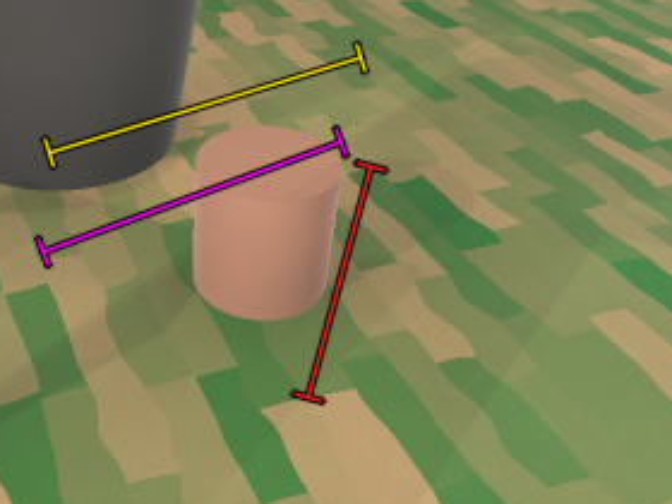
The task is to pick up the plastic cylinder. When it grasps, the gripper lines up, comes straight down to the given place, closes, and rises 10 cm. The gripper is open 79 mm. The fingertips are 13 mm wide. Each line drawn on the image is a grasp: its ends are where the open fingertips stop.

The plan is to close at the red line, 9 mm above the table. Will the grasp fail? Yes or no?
Yes
